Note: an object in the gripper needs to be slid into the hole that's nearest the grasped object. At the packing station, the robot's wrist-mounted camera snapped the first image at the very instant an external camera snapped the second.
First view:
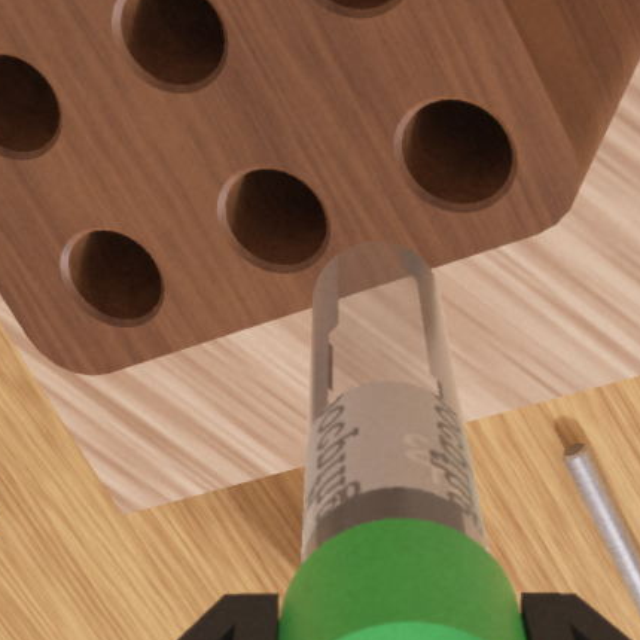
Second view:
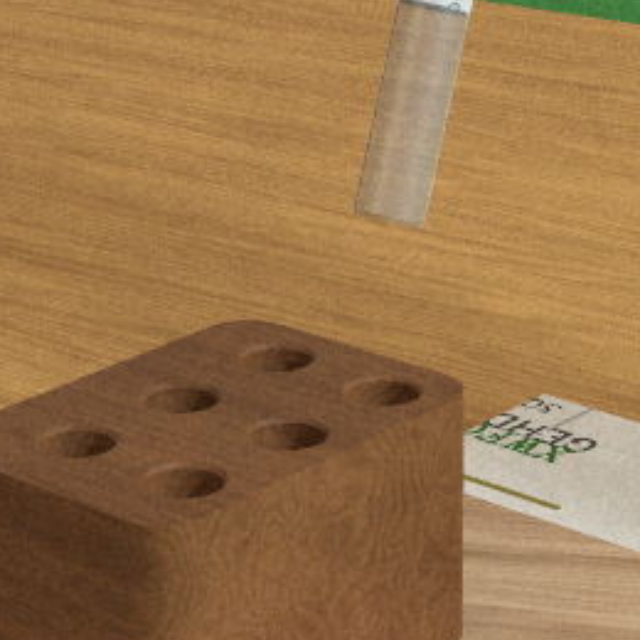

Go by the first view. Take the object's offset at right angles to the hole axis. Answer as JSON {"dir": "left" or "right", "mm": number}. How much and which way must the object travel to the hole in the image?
{"dir": "left", "mm": 1}

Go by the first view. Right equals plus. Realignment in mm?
-1 mm

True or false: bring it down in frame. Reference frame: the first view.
False

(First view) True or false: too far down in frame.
True

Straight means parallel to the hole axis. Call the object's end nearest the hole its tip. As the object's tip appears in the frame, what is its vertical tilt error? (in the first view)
Tip tilted down

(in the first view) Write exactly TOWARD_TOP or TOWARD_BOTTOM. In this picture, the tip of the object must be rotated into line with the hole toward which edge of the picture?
TOWARD_TOP

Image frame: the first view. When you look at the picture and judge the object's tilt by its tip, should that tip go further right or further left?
The tip should go further right.

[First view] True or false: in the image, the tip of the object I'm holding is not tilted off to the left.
False

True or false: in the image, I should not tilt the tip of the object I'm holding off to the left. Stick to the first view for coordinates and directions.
True
